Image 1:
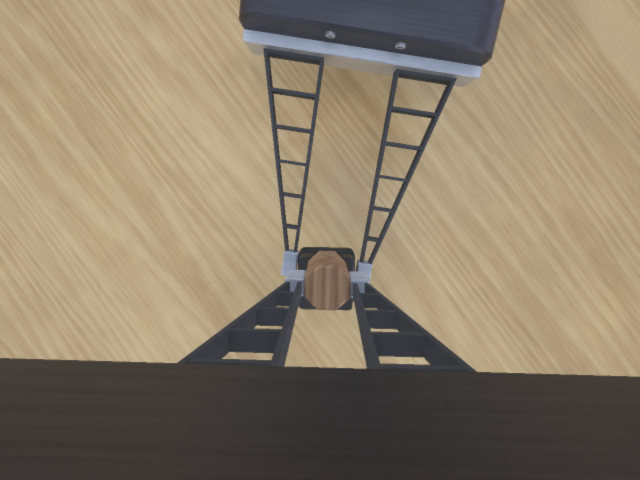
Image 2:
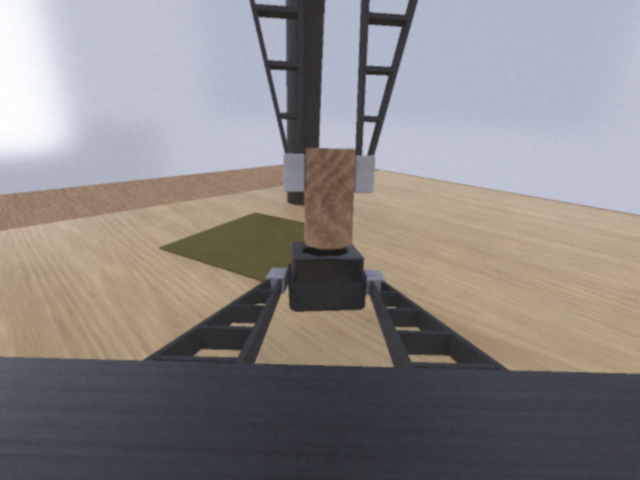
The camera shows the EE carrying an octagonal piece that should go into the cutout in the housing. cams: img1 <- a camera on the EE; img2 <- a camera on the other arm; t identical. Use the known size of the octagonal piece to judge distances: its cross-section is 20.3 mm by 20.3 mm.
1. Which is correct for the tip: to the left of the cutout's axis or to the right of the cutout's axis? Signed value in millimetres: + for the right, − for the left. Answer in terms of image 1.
0.1
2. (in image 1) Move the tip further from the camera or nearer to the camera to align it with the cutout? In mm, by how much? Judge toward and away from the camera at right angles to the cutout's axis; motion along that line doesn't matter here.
Further, 10.5 mm
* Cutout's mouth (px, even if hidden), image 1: (325, 283)
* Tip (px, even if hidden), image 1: (326, 268)
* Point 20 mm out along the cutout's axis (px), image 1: (325, 294)
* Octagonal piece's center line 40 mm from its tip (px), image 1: (327, 288)
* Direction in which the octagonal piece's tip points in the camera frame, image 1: [0.01, -0.13, 0.99]
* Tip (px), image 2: (327, 243)
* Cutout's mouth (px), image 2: (325, 249)
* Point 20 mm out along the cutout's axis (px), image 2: (326, 208)
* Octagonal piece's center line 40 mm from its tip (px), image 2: (329, 150)
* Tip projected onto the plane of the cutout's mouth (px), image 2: (327, 255)
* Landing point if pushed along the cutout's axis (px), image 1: (326, 266)
